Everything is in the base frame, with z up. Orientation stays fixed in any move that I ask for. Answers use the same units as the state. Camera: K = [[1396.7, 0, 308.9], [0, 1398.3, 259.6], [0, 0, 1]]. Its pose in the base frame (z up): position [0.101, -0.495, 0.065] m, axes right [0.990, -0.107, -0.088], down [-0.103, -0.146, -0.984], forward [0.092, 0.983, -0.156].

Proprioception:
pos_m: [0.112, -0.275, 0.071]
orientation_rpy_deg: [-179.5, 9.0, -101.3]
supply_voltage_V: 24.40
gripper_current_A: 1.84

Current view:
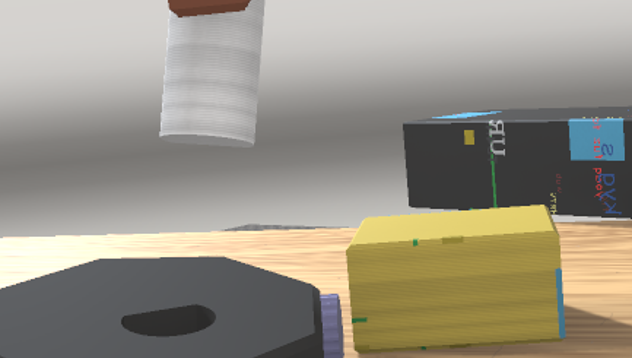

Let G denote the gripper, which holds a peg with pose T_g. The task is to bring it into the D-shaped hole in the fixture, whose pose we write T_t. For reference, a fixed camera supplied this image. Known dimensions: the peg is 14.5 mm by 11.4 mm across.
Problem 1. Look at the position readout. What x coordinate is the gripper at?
0.112
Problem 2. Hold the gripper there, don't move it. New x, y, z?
[0.112, -0.275, 0.071]
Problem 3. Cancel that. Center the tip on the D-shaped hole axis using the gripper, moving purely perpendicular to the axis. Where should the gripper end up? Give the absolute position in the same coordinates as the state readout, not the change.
[0.105, -0.276, 0.071]
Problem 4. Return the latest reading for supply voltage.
24.40 V
